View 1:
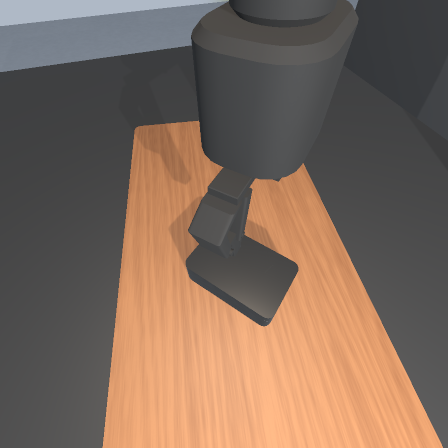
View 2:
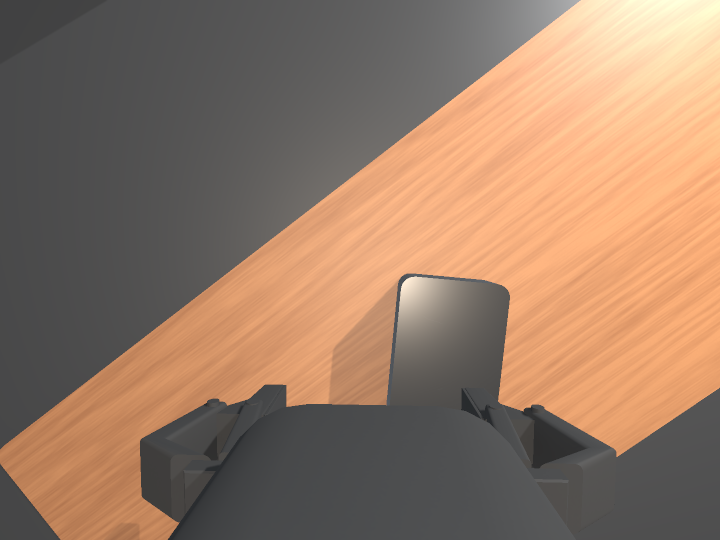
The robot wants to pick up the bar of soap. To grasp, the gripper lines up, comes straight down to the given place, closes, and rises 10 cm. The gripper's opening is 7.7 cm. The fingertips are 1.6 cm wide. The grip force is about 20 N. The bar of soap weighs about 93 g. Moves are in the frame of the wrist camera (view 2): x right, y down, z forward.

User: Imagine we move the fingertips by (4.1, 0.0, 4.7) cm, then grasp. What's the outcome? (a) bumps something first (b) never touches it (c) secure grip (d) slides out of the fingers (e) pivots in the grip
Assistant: c

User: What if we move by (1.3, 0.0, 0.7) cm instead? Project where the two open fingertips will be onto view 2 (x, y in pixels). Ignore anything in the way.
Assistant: (317, 397) and (485, 400)

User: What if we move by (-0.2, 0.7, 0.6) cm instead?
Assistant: (285, 413) and (454, 416)

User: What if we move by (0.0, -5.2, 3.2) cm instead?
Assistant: (298, 284) and (444, 285)
